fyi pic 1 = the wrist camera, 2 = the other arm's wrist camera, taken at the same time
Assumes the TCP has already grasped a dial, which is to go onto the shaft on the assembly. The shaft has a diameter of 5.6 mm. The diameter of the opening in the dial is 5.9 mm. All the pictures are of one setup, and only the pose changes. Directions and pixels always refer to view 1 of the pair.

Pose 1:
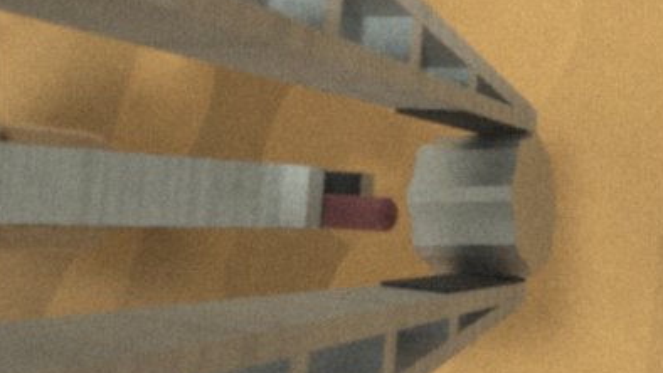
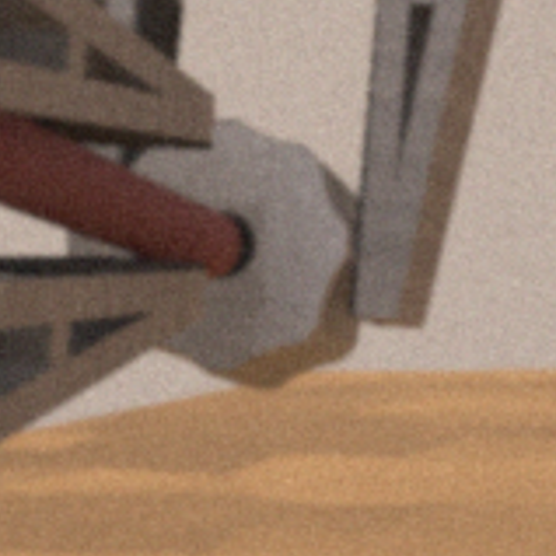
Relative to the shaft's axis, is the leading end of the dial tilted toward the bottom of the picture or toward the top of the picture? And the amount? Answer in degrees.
down, 4°

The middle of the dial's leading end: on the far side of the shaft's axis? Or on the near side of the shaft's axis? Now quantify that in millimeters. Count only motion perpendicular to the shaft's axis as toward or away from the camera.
near side, 1.2 mm
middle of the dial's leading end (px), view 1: (436,205)
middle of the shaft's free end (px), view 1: (392,215)
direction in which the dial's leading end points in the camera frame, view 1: [-0.94, 0.06, 0.35]
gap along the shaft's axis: 8.4 mm

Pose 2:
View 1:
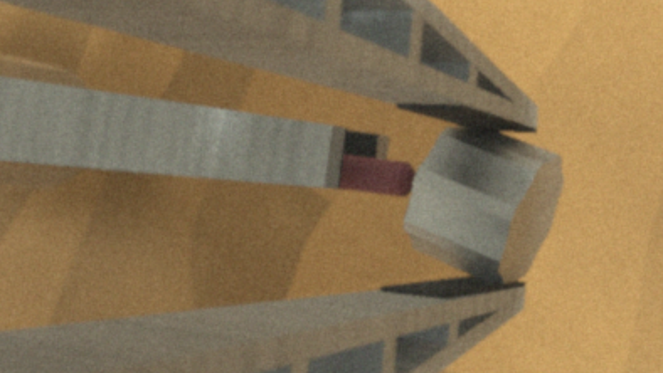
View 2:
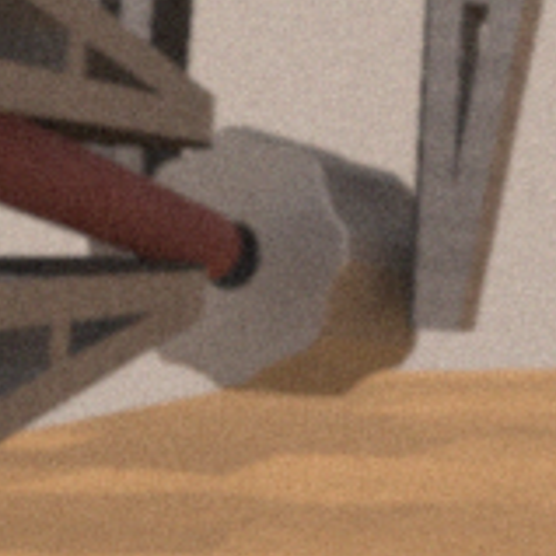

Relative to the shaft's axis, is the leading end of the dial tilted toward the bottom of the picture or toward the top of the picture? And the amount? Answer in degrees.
up, 14°

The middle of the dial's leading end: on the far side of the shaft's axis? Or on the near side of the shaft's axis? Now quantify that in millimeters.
0.0 mm
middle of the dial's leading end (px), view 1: (440,184)
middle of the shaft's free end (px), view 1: (410,180)
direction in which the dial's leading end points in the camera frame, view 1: [-0.88, -0.33, 0.35]
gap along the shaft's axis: 5.2 mm

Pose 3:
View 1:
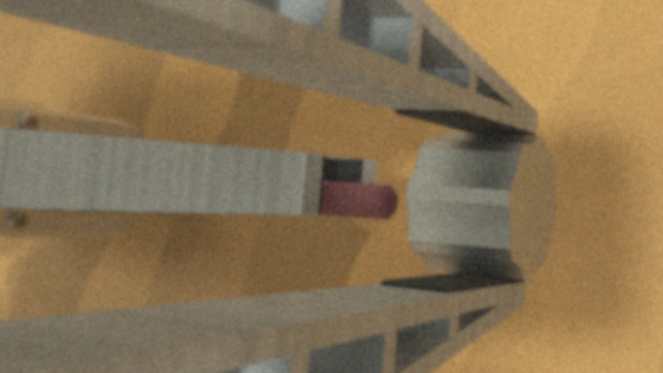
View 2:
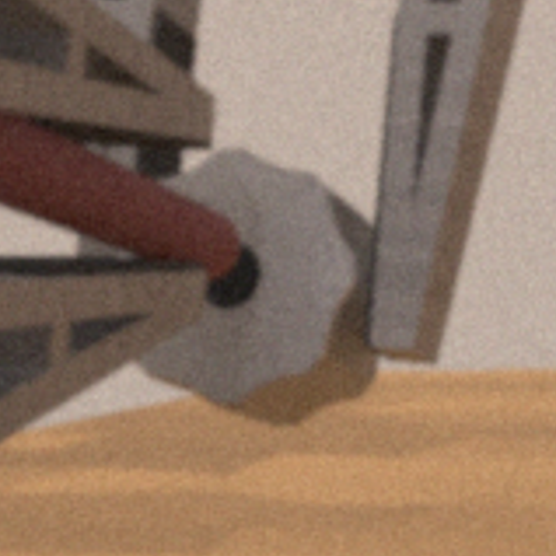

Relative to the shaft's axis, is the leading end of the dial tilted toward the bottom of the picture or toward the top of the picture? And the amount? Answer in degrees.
up, 1°

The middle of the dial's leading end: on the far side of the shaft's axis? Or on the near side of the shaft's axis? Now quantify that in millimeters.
far side, 1.4 mm
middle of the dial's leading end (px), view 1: (436,200)
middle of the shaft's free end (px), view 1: (391,202)
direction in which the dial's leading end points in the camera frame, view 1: [-0.93, -0.03, 0.38]
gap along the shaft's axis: 7.4 mm

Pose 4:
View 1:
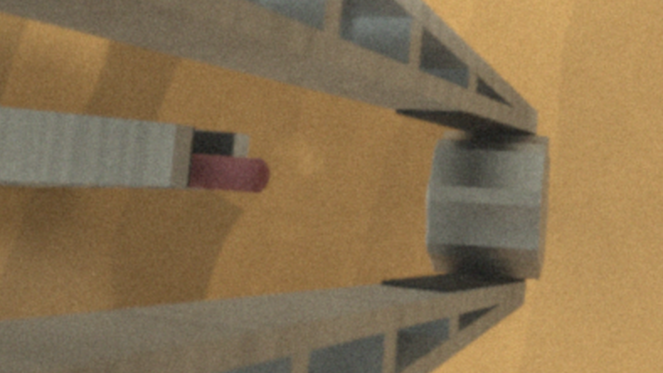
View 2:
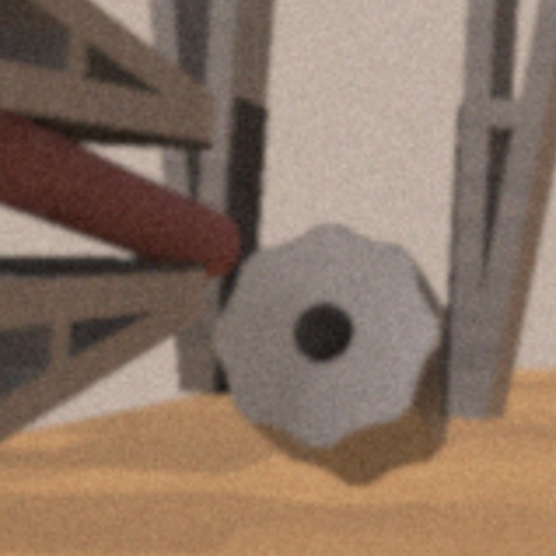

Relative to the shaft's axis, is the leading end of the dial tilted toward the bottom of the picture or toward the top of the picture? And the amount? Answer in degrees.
down, 1°

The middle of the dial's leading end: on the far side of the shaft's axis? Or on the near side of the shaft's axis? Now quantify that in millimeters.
far side, 4.0 mm
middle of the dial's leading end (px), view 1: (439,200)
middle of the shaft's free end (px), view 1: (263,176)
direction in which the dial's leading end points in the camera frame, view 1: [-0.99, -0.05, 0.12]
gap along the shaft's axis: 29.0 mm
